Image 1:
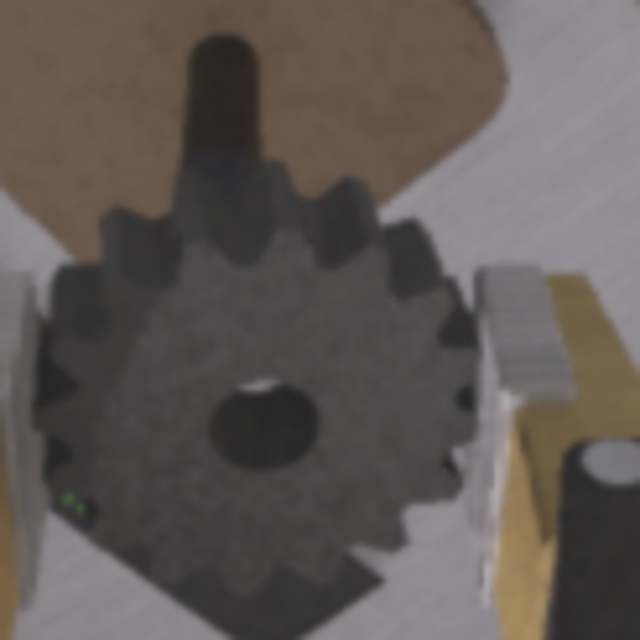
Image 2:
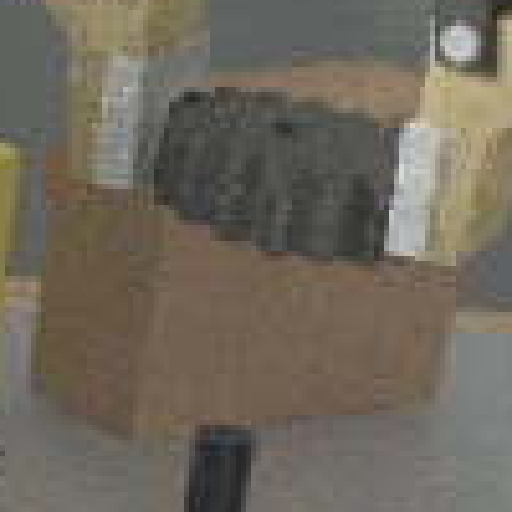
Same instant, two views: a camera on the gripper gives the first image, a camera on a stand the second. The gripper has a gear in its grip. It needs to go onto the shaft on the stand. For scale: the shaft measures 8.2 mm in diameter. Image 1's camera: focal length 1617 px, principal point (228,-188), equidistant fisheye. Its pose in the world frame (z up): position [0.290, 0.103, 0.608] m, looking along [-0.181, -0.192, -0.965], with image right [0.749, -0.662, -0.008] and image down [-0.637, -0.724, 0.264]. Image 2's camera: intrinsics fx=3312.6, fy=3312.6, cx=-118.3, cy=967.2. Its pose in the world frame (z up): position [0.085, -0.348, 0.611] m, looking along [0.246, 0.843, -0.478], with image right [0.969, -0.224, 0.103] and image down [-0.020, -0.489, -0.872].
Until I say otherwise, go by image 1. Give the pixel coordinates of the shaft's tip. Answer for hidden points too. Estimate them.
(220,184)
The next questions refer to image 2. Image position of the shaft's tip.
(225,435)
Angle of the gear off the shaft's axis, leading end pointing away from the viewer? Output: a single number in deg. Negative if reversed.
2
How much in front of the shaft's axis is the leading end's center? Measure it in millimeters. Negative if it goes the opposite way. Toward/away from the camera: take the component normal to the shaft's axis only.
0
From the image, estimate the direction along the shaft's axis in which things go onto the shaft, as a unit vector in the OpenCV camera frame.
[-0.10, 0.87, 0.48]
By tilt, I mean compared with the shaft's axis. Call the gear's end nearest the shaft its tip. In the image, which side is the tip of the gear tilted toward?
Left
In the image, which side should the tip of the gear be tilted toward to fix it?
Right
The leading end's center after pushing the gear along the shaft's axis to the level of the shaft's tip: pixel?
(248,438)
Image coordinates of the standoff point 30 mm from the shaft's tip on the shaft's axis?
(261,213)
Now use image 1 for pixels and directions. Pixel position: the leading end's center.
(251,348)
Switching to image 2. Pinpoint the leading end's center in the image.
(284,216)
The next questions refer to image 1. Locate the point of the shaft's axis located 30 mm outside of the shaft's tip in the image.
(215,356)
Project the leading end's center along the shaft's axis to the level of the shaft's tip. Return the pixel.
(250,176)
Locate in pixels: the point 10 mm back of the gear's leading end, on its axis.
(263,420)
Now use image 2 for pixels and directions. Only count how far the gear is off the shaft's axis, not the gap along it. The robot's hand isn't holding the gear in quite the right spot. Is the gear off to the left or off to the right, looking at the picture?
It's off to the right.
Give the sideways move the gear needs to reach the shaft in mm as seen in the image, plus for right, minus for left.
-3 mm
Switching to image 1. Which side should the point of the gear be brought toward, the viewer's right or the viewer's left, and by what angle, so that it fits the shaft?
The viewer's right, 5°
